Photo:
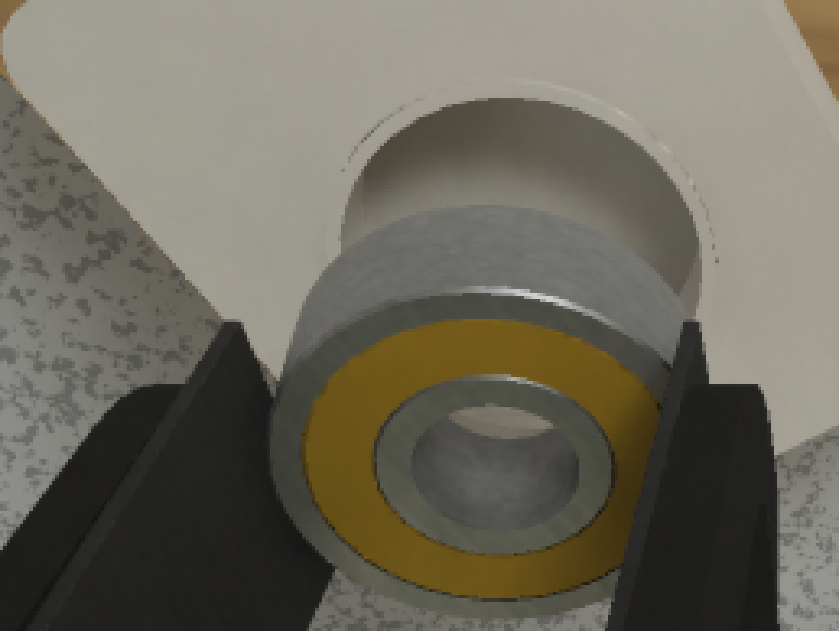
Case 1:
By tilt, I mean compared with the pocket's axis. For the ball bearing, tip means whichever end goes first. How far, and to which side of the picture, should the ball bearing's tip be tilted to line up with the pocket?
2.7° to the right
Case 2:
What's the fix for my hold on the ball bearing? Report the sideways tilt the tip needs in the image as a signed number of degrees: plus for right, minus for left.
2.7°
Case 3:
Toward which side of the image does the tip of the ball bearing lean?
Left
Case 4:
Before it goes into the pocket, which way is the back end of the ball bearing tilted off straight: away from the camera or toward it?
The back end is tilted 6.0° away from the camera.
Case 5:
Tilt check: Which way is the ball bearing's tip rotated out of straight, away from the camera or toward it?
The tip is rotated 6.0° toward the camera.
